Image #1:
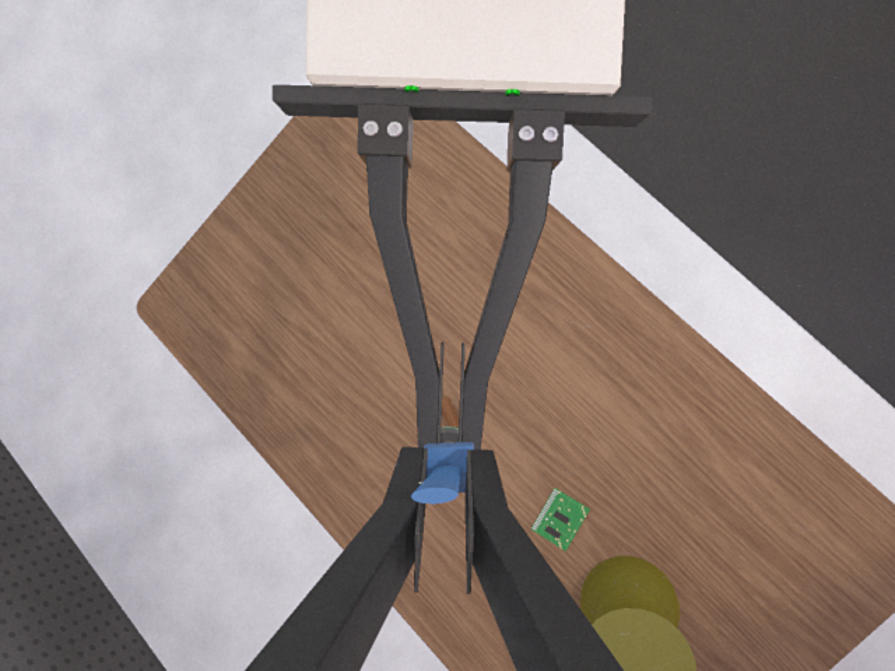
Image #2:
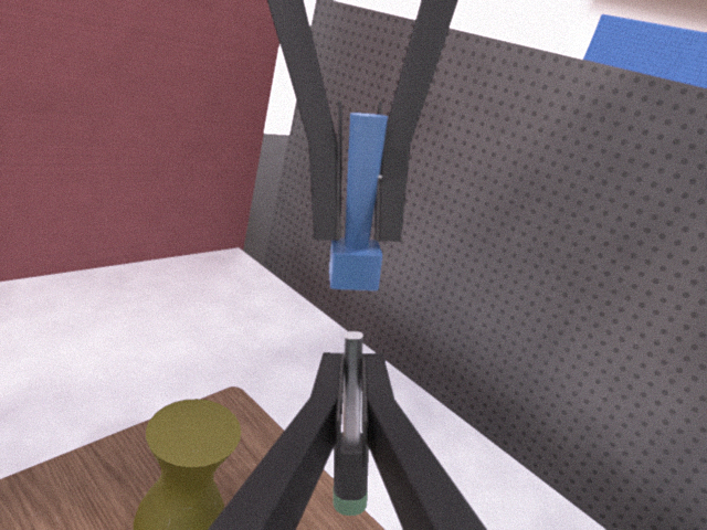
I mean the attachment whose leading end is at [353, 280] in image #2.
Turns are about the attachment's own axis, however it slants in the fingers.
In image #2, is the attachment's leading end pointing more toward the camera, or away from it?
Away
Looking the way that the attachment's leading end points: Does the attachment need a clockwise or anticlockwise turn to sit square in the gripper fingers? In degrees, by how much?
5° clockwise
